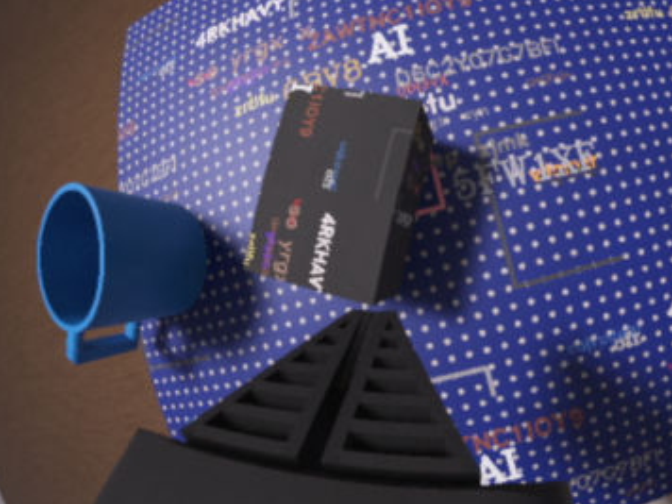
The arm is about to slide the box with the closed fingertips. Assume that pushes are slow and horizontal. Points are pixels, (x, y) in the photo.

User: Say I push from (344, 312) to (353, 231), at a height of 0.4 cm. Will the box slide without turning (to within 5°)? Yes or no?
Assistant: Yes

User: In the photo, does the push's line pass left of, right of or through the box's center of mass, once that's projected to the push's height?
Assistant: Through it

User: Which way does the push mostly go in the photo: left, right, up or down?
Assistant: up
